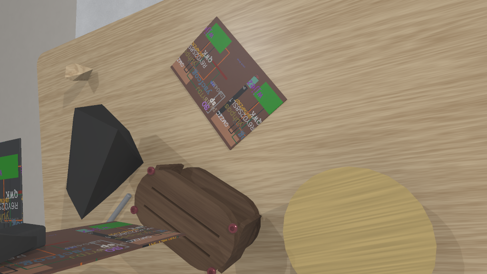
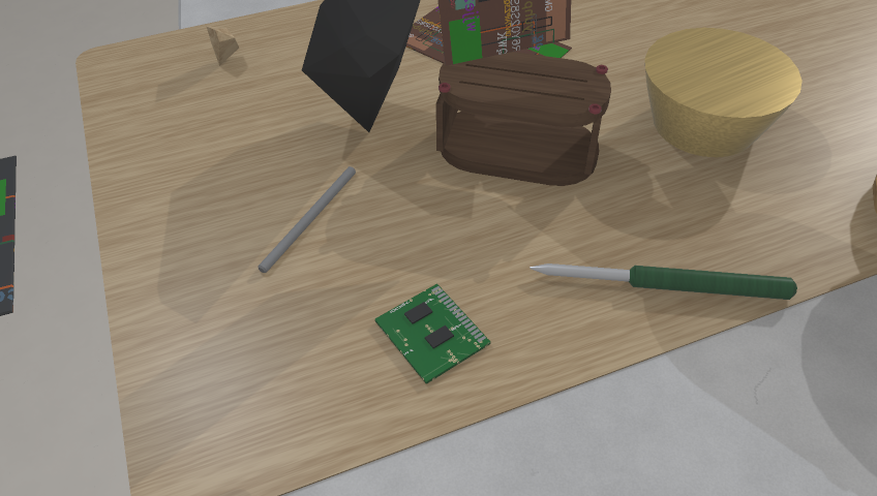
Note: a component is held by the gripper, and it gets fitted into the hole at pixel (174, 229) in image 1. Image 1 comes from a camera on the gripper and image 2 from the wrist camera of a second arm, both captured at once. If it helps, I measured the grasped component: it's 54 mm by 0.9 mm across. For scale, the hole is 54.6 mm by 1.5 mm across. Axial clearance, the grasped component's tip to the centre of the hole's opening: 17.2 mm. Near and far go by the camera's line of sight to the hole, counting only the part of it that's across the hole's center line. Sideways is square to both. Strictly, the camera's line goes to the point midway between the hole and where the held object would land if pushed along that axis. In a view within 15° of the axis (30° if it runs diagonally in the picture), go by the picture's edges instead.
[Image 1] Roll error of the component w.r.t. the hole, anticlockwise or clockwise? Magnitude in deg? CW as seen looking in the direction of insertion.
27° anticlockwise
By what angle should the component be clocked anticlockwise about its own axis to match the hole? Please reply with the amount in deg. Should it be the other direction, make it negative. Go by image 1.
-27
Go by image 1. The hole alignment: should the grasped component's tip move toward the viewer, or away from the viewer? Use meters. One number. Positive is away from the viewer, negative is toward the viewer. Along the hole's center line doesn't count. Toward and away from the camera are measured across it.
-0.003
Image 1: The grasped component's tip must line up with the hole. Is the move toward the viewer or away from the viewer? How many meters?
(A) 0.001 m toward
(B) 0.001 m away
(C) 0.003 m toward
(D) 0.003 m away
C
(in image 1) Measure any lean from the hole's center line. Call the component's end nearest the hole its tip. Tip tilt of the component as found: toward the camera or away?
As found, the tip is tilted 3° toward the camera.
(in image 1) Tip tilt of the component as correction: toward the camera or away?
As correction, the tip should be tilted 3° away from the camera.
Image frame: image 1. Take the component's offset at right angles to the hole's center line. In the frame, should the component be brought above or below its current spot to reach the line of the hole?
Below
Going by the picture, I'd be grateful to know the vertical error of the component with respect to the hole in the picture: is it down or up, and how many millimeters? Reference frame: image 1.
Up, 6 mm
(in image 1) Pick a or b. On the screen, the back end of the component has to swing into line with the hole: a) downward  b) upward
a
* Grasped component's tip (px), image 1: [147, 227]
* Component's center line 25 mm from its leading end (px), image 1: [108, 235]
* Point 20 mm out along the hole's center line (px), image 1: [151, 238]
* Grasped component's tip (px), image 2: [507, 52]
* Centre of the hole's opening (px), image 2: [520, 90]
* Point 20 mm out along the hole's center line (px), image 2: [524, 50]
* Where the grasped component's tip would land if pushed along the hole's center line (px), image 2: [505, 86]
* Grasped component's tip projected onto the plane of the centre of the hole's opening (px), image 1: [167, 220]
